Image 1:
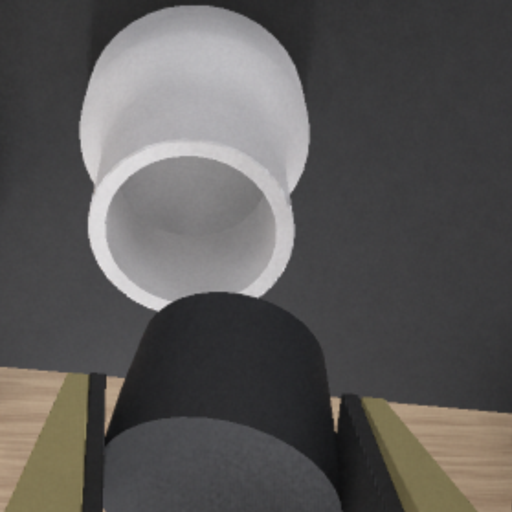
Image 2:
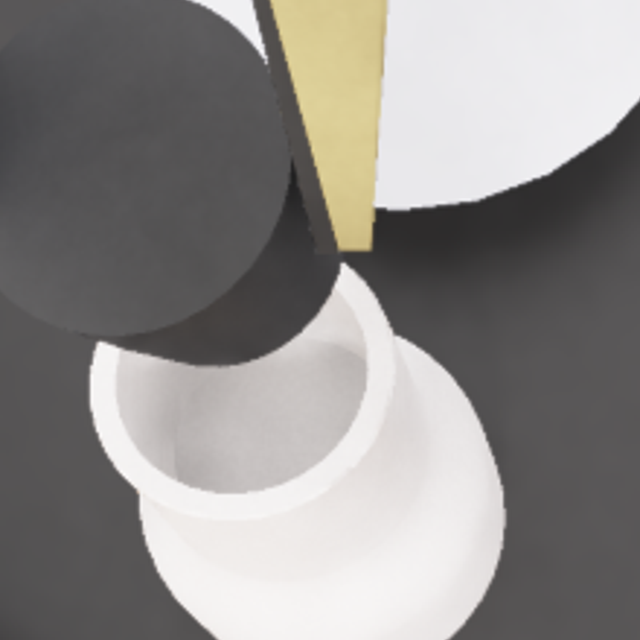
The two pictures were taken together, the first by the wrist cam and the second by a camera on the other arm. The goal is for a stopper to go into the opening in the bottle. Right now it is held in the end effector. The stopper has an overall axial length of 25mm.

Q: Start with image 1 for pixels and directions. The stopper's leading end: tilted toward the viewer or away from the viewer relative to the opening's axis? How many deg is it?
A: 10° toward

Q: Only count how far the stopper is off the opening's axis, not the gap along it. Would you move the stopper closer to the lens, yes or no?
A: Yes

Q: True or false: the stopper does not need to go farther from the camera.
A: True
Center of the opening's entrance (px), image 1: (189, 232)
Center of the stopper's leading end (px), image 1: (231, 359)
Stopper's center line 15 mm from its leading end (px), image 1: (221, 440)
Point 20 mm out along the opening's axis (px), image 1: (187, 294)
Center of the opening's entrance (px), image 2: (241, 373)
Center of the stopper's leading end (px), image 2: (219, 237)
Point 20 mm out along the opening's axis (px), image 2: (195, 303)
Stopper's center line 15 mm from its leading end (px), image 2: (162, 193)
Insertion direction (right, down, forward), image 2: [0.03, 0.27, 0.96]
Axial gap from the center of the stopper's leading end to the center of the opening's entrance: 35.7 mm
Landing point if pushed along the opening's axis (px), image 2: (297, 372)
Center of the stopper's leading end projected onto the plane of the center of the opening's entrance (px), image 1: (227, 237)
